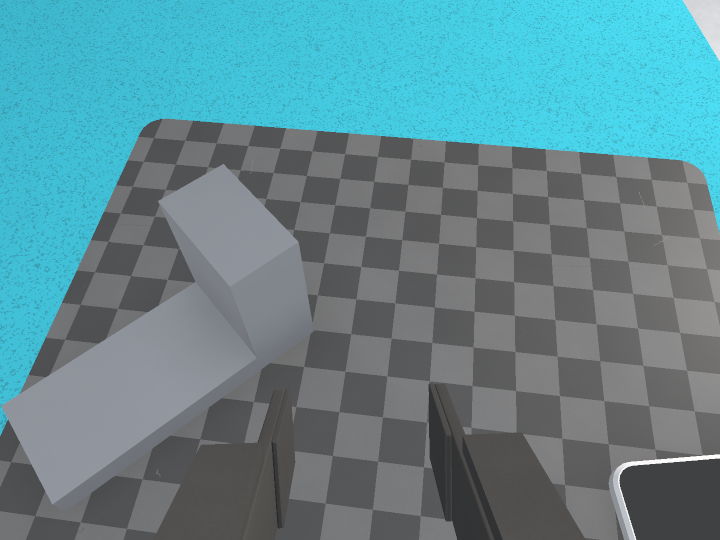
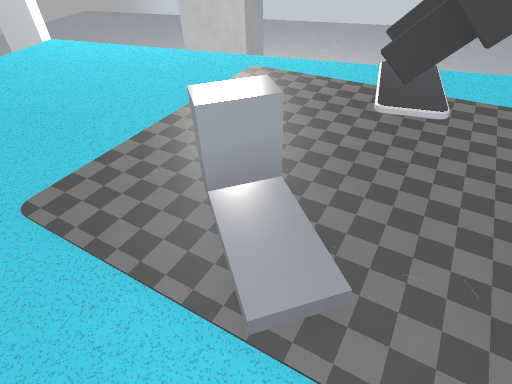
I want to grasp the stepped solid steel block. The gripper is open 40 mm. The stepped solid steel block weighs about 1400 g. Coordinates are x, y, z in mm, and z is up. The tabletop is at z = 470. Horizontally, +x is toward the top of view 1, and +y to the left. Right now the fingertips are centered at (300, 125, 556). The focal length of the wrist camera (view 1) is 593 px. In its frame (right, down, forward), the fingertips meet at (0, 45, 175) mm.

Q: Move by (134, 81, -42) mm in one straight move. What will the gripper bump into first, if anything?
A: The stepped solid steel block
